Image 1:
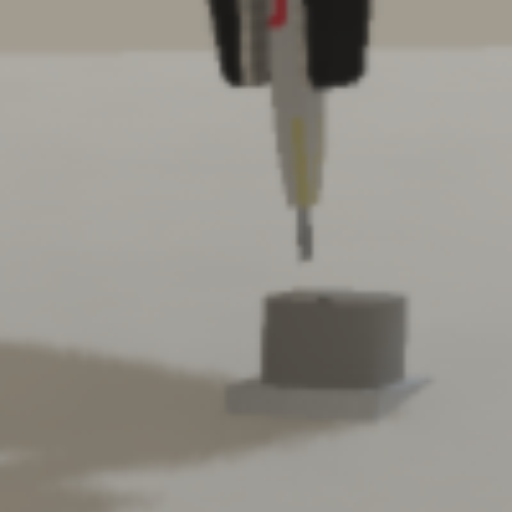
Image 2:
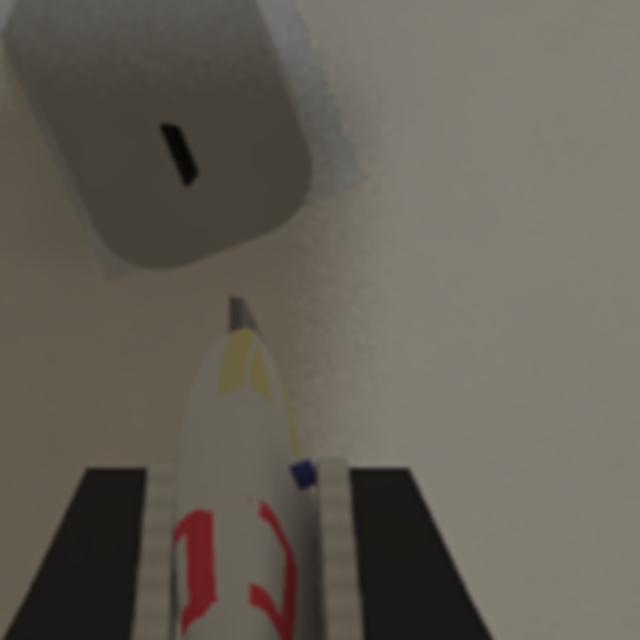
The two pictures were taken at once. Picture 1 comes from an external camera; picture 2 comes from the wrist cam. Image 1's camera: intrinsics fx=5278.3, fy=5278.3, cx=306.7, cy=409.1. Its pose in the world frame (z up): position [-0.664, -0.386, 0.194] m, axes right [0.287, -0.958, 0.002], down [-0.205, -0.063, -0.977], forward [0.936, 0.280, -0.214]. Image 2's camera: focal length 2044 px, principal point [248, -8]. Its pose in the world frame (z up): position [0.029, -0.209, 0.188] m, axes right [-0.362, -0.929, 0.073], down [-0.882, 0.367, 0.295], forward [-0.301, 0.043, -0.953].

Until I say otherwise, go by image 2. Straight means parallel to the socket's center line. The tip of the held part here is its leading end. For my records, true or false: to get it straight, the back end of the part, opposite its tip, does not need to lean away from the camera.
True
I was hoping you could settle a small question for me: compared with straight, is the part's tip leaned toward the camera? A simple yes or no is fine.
Yes
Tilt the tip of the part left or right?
Left
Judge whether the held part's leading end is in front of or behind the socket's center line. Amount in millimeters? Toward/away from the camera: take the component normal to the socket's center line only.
9.9 mm behind
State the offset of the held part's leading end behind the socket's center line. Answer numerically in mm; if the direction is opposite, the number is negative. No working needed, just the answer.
9.9
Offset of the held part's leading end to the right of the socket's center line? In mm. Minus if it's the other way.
4.0
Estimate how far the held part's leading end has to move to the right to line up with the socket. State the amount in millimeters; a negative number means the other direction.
-4.0
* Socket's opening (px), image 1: [325, 298]
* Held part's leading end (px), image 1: [306, 260]
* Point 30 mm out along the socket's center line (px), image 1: [333, 66]
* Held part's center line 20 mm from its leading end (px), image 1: [299, 104]
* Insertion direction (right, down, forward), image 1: [-0.04, 0.99, 0.10]
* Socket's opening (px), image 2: [180, 153]
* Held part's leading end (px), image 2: [248, 320]
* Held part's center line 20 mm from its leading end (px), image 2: [248, 476]
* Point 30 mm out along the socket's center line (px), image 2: [178, 303]
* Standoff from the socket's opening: 5.6 mm
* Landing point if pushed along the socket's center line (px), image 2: [245, 292]
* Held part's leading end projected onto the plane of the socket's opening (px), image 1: [304, 303]
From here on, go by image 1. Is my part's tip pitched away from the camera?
Yes.
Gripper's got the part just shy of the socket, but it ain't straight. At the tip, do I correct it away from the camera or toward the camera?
Toward
